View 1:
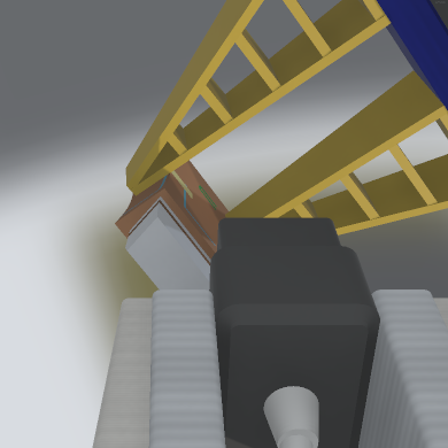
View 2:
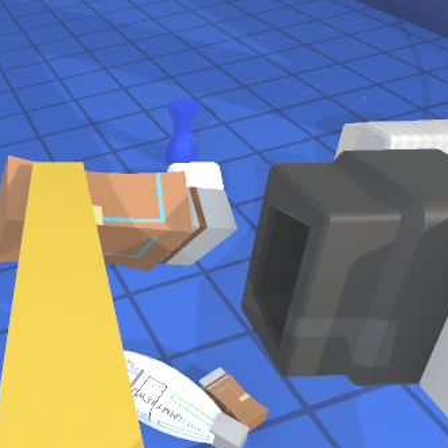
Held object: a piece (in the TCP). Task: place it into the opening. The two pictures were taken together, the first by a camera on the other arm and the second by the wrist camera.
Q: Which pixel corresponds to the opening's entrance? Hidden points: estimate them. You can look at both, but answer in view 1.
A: (269, 291)
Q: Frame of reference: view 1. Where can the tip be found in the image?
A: (169, 267)
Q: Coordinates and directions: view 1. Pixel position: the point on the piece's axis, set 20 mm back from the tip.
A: (176, 217)
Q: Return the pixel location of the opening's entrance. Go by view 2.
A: (276, 269)
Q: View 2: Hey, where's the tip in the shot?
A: (210, 227)
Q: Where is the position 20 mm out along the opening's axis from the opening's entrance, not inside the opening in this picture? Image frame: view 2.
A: (125, 274)
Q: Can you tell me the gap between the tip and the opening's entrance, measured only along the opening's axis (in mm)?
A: 4
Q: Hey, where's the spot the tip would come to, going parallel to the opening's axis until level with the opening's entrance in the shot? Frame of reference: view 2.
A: (235, 227)
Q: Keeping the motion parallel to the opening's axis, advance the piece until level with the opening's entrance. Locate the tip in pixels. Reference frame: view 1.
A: (169, 282)
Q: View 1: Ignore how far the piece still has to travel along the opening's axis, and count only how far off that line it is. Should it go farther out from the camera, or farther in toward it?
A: Farther out from the camera, 3 mm.
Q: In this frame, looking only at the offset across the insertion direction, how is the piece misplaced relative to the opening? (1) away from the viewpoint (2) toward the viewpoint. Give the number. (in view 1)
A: 2
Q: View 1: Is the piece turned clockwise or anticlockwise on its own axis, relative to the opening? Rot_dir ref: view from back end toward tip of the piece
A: clockwise
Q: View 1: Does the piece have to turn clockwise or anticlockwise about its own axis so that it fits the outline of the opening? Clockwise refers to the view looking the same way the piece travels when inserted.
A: anticlockwise
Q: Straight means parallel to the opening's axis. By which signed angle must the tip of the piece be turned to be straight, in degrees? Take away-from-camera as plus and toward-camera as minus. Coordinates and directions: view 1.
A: +9°
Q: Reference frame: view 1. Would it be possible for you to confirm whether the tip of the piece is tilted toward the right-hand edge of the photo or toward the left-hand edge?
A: It is tilted toward the left-hand edge.
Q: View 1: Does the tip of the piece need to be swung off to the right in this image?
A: Yes.
